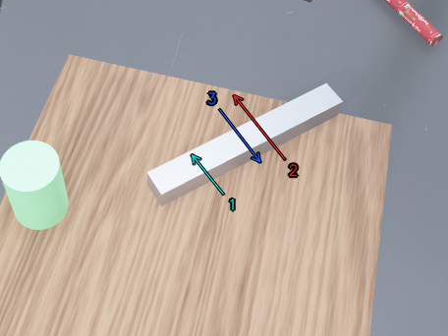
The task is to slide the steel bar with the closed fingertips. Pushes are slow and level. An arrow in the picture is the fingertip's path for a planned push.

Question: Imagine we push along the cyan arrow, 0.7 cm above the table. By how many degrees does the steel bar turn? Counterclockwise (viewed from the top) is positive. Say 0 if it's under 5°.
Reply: -21
